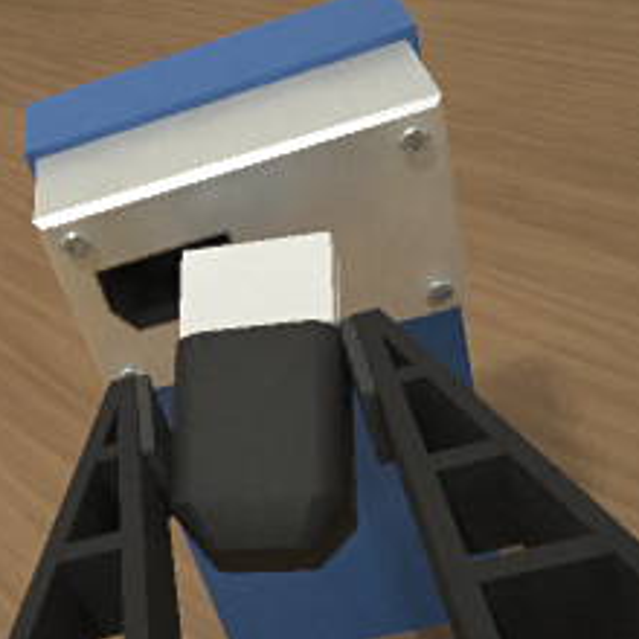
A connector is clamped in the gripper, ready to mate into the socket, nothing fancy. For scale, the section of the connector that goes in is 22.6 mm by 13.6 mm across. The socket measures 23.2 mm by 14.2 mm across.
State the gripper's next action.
Tilt the connector's back end 10° right and 24° closer to the camera, pivoting on its leading end. Move the connector 15.3 mm left and 8.0 mm farther from the camera. Then slide it straight in.

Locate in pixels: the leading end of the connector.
(263, 264)

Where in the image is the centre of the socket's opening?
(171, 286)

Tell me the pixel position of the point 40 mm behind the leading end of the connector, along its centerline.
(263, 504)

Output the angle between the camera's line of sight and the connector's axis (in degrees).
57°

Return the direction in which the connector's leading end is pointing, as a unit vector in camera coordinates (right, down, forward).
[0.07, -0.90, 0.44]

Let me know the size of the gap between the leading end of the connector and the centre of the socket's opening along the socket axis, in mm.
11.2 mm

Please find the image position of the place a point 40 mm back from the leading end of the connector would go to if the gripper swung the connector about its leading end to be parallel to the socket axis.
(306, 431)

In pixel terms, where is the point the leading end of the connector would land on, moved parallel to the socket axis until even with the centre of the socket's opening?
(254, 228)
